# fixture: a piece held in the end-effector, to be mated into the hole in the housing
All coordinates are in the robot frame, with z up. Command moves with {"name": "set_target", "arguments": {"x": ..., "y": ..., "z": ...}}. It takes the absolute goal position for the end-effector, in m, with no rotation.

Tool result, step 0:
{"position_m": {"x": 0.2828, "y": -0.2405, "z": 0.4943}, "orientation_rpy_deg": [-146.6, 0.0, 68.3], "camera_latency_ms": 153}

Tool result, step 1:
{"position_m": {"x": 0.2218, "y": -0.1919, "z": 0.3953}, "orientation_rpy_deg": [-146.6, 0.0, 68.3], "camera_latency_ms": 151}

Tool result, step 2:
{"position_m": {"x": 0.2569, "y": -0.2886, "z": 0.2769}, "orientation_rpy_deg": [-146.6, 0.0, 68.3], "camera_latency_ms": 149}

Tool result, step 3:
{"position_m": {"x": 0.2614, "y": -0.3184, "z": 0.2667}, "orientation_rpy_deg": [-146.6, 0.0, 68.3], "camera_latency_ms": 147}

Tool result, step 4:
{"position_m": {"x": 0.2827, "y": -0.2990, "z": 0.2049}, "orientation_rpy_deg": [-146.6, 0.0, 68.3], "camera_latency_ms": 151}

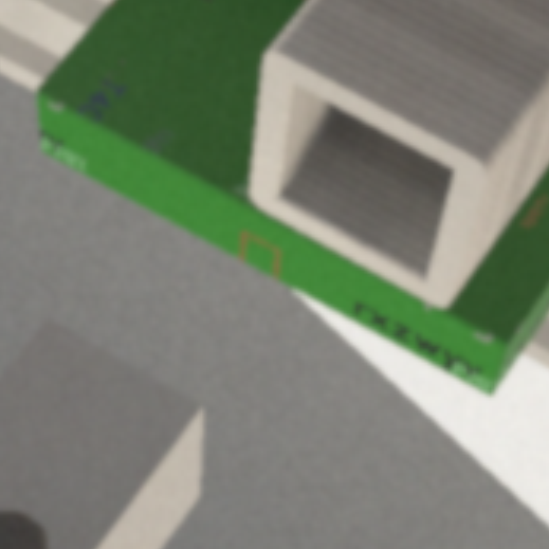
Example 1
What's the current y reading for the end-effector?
-0.2990 m
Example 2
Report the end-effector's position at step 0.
{"x": 0.2828, "y": -0.2405, "z": 0.4943}
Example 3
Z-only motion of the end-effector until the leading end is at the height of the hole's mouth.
{"name": "set_target", "arguments": {"x": 0.2827, "y": -0.2990, "z": 0.1876}}
